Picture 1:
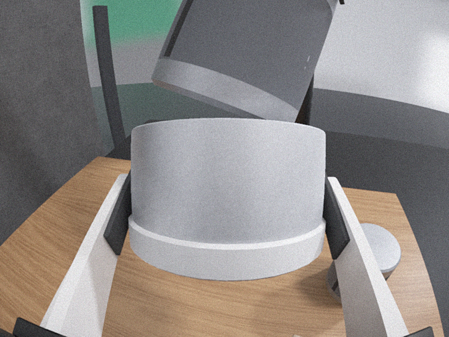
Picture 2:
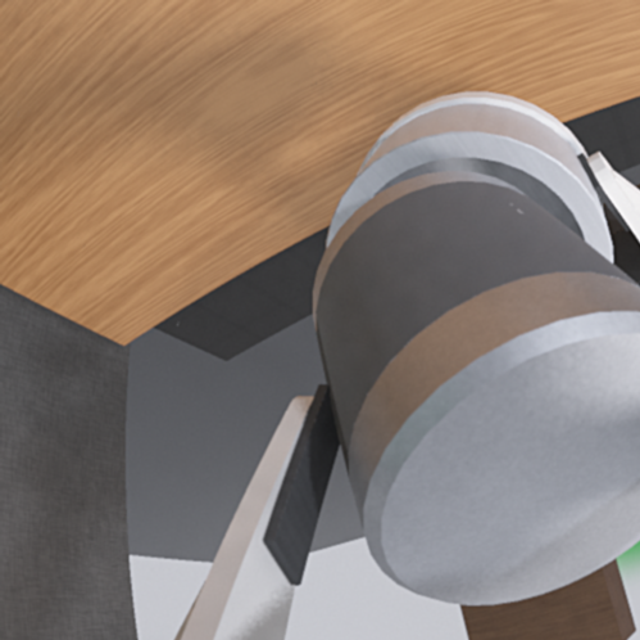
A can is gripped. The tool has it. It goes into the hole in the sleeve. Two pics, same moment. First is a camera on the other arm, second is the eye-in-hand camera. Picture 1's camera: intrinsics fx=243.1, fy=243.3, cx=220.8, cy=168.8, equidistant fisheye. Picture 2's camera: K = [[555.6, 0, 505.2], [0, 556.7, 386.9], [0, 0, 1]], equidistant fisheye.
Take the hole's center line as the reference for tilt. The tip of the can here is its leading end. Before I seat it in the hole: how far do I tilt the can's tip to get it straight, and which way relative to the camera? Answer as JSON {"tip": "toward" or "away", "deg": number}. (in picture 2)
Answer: {"tip": "toward", "deg": 7.1}
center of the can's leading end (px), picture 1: [220, 107]
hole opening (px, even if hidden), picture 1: [228, 133]
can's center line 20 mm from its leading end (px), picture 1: [237, 62]
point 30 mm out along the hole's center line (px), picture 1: [229, 62]
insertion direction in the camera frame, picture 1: [-0.01, 1.00, 0.04]
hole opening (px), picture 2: [467, 274]
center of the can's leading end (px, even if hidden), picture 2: [440, 293]
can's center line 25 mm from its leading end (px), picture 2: [476, 351]
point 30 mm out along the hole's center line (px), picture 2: [455, 345]
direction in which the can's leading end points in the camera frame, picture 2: [-0.38, -0.59, 0.72]
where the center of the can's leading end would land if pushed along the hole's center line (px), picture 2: [446, 270]
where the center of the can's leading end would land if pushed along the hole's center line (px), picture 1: [219, 134]
